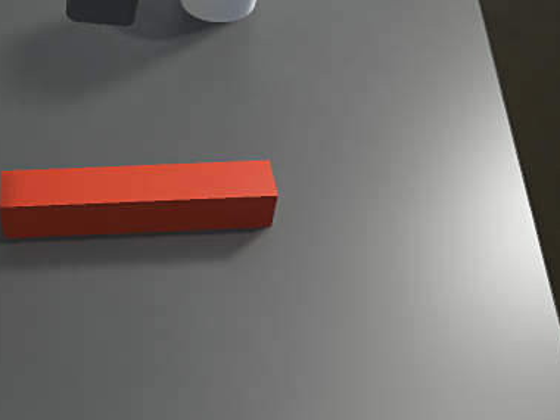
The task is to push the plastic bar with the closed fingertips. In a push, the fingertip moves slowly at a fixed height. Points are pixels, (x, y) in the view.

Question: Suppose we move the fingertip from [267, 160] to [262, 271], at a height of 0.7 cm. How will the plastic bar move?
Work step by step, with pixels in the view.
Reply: In the view, it goes mostly down.
The center of mass is at [137, 199]. Projected to the push's height, it's at [137, 206].
The push's line passes right of the center of mass.
Pushing down, right of the center of mass, turns it clockwise.
Answer: It slides, and turns clockwise by about 40° (seen from above).
